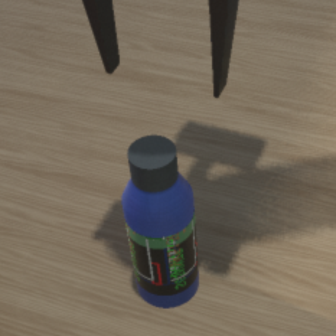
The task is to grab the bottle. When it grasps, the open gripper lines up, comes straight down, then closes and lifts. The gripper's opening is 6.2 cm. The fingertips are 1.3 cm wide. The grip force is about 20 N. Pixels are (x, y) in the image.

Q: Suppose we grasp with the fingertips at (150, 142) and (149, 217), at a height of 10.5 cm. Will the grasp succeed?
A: Yes.
